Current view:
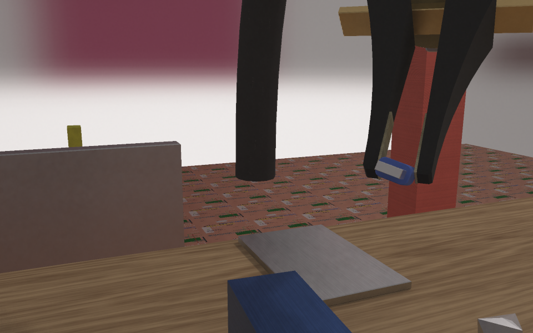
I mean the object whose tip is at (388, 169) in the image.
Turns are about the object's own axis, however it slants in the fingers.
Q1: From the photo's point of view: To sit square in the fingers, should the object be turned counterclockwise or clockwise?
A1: Counterclockwise

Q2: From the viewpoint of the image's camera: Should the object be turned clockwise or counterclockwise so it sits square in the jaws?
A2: Counterclockwise

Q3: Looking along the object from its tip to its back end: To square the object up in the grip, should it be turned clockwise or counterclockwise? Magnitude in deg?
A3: Counterclockwise, 15 degrees
